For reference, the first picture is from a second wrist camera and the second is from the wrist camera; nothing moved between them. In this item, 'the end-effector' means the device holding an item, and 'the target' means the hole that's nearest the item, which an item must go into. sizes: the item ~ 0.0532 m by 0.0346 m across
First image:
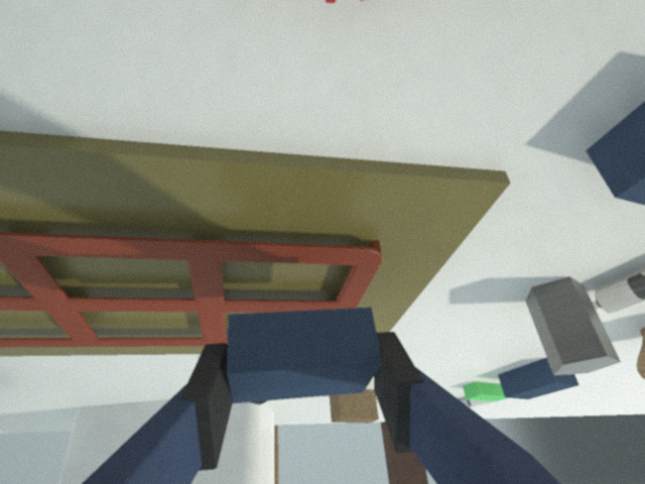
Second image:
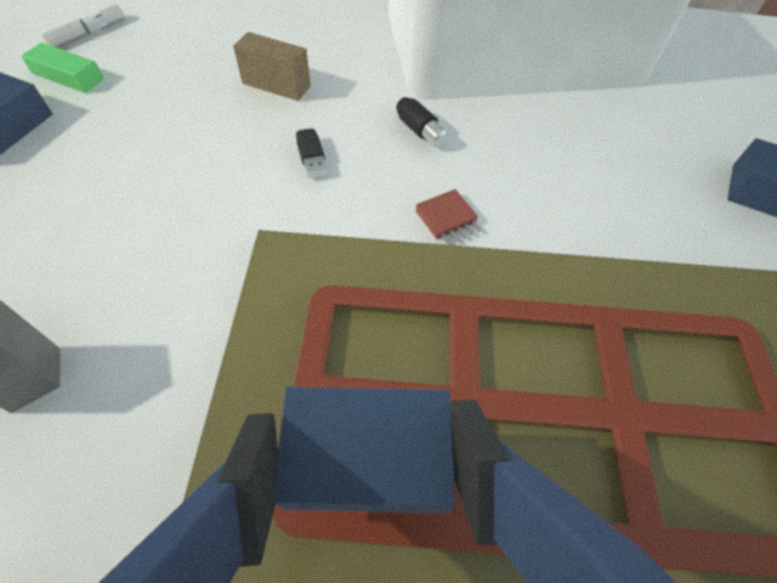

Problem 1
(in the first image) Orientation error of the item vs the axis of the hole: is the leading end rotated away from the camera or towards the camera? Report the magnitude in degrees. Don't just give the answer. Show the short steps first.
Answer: Leading end at (298, 330)
20 mm back along its center line: (302, 379)
If it were straight, that would be at (300, 380)
The difference has a component of 0.7 px towards the camera
At about 0.74 px/mm, that's 0.7 / 0.74 = 0.9 mm
Its tail end leans asin(0.9 / 20) = 3° that way, so its leading end points away from the camera
Answer: 3° away

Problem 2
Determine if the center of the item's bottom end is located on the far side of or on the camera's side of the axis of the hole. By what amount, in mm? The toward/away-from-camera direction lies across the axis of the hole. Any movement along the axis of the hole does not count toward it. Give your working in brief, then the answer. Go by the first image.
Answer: The first image: leading end at (298, 330), hole at (285, 285)
The second image: leading end at (368, 456), hole at (381, 453)
Let g be the gap along the axis, d the offset away from the first image's camera, and s the offset to the right in the first image
s ≈ 5.3 mm
In the first image it looks 18.0 mm out along the axis: 0.88 g + 0.47 d - 0.01 s = 18.0
In the second image it looks -1.4 mm out along the axis: 0.24 g + 0.96 d - 0.14 s = -1.4
Solving: g = 24.1 mm, d = -6.7 mm
Answer: 6.7 mm to the camera's side

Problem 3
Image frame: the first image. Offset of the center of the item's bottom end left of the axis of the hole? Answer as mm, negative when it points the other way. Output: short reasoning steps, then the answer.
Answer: Leading end at (298, 330), hole at (285, 285)
Gap along the axis ≈ 24.0 mm
Pushed straight in, it lands at (296, 278)
Its miss has a component of 11.9 px right
Scale that way ≈ 2.26 px/mm
Offset = 11.9 / 2.26 = 5.3 mm
Answer: -5.3

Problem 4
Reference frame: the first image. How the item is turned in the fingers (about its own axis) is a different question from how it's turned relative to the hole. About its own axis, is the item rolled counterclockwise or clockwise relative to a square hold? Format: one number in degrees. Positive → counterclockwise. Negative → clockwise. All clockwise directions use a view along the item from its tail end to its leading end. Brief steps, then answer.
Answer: Across its leading end, its midline runs from (231, 334) to (362, 326)
Square in the fingers, that would run from (232, 336) to (363, 323)
So it's rolled about 5° clockwise
Answer: -5

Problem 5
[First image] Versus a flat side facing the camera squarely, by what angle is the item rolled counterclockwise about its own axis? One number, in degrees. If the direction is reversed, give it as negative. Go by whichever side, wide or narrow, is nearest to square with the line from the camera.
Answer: -6

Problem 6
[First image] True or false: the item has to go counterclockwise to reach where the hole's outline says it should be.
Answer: False.
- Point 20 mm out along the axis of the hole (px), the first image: (285, 327)
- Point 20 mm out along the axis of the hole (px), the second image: (382, 439)
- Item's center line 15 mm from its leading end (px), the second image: (366, 447)
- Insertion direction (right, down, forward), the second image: [-0.04, 0.53, 0.85]
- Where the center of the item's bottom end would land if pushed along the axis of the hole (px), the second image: (368, 472)

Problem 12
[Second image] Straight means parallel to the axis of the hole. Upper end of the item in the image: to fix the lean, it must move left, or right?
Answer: right

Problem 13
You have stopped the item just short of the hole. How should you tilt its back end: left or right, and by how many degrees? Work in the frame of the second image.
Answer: Right, 2°

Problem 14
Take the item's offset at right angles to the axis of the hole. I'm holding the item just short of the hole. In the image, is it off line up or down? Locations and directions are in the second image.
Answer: down

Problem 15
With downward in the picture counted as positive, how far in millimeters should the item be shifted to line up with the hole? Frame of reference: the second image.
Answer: -7.0 mm
